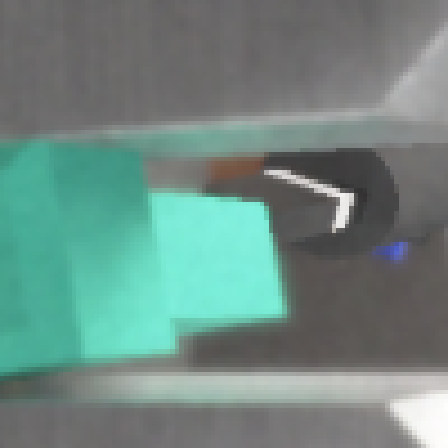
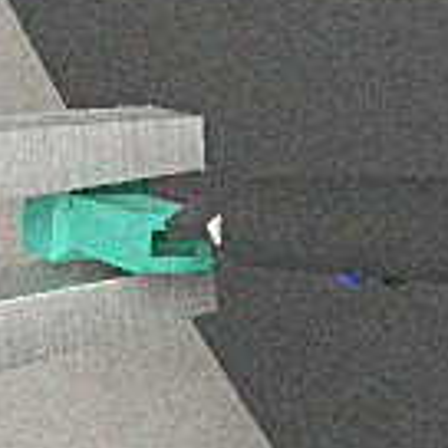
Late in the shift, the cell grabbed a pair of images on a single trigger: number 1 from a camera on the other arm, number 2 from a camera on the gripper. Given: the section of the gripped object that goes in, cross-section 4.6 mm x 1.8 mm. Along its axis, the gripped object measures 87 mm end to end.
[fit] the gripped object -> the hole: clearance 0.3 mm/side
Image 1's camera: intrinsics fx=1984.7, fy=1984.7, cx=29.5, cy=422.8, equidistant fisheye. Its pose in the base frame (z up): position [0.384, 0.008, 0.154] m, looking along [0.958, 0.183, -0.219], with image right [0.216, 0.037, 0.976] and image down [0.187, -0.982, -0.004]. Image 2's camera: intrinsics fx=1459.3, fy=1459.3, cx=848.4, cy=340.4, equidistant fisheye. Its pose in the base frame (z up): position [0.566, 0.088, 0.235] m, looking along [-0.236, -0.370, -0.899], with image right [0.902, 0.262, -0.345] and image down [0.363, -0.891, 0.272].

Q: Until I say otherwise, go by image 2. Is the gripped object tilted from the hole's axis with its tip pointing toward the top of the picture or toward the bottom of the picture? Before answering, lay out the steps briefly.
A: Tip at (180, 218)
30 mm back along its center line: (367, 225)
If it were straight, that would be at (367, 271)
The difference has a component of 43.9 px toward the top of the picture
At about 13.2 px/mm, that's 43.9 / 13.2 = 3.3 mm
Its tail end leans asin(3.3 / 30) = 6° that way, so its tip points toward the bottom of the picture
=> Down
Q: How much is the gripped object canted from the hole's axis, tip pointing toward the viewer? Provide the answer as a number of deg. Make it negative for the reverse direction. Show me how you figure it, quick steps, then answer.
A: Tip at (180, 218)
30 mm back along its center line: (367, 225)
If it were straight, that would be at (367, 271)
The difference has a component of 11.3 px toward the viewer
At about 10.3 px/mm, that's 11.3 / 10.3 = 1.1 mm
Its tail end leans asin(1.1 / 30) = 2° that way, so its tip points away from the viewer
=> -2
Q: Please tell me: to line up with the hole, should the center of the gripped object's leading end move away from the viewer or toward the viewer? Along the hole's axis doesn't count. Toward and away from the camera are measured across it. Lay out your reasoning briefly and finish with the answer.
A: Image 2: tip at (180, 218), hole at (175, 242)
Image 1: tip at (235, 215), hole at (196, 274)
Let g be the gap along the axis, d the offset away from image 2's camera, and s the offset downward in image 2
s ≈ -2.3 mm
In image 2 it looks -0.2 mm out along the axis: 0.5 g + 0.87 d + 0.01 s = -0.2
In image 1 it looks 1.9 mm out along the axis: 0.4 g - 0.82 d + 0.41 s = 1.9
Solving: g = 3.1 mm, d = -2.0 mm
=> Away
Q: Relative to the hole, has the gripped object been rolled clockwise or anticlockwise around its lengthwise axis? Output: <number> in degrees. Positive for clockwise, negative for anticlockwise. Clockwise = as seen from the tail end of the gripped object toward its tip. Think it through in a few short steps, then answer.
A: Across its tip, its midline runs from (177, 211) to (183, 224)
Matched to the hole, that would run from (180, 210) to (180, 225)
So it's rolled about 30° anticlockwise
=> -30
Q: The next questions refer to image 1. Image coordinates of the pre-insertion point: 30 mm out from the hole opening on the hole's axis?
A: (387, 277)
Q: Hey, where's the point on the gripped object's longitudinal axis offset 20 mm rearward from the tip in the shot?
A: (357, 187)
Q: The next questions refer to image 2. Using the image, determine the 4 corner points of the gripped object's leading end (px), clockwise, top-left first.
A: (162, 221), (191, 201), (198, 214), (168, 235)
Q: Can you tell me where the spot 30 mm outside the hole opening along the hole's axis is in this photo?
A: (355, 299)
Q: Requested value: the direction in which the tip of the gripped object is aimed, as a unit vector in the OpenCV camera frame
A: [-0.82, -0.08, 0.57]
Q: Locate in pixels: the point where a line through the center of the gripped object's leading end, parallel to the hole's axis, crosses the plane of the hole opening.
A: (165, 213)
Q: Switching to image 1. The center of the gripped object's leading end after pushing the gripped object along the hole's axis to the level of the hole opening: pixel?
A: (211, 213)
